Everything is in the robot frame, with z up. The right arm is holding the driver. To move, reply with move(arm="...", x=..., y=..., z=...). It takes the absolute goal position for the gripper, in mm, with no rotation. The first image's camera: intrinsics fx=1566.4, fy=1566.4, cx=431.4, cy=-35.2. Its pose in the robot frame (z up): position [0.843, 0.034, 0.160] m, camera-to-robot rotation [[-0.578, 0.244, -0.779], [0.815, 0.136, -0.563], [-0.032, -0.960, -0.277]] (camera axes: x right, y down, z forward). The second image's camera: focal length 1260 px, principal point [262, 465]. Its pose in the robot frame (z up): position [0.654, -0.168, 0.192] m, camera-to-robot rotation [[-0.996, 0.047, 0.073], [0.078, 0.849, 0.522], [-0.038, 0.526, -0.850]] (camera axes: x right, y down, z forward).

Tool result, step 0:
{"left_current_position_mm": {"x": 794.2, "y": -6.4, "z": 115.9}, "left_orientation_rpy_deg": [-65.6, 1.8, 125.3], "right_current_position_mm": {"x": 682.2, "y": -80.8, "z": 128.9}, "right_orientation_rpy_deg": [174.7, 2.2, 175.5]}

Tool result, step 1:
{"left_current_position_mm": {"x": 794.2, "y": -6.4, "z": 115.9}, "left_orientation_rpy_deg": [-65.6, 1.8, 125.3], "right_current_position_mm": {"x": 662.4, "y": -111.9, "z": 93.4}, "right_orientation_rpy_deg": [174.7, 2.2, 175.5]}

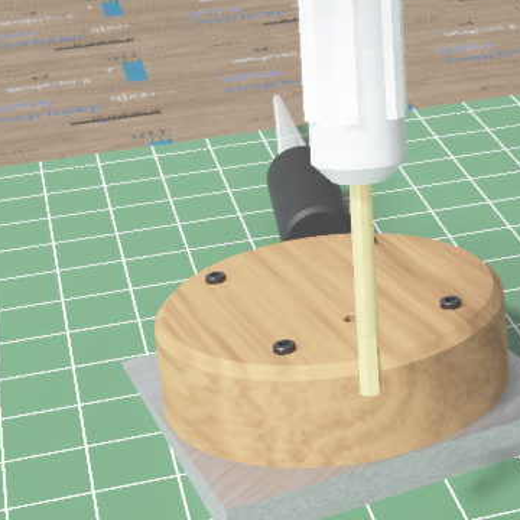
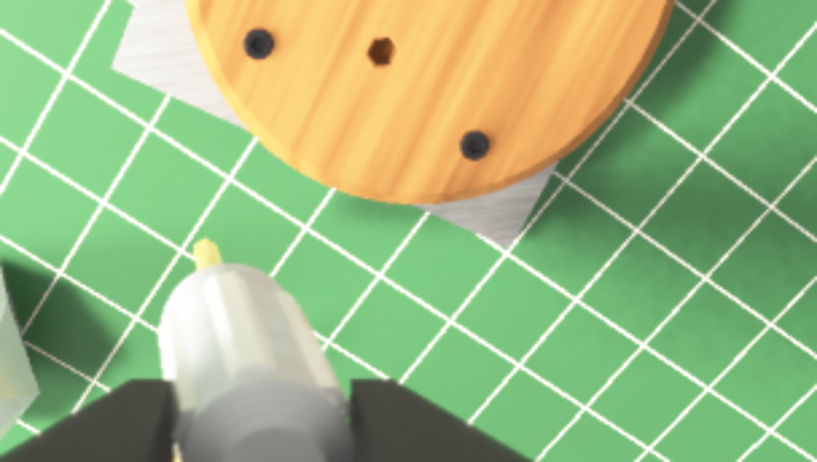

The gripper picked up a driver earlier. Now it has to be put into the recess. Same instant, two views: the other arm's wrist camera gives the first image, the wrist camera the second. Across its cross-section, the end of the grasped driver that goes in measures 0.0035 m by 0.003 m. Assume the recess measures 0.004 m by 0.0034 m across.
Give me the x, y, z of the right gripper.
{"x": 662.4, "y": -111.9, "z": 93.4}
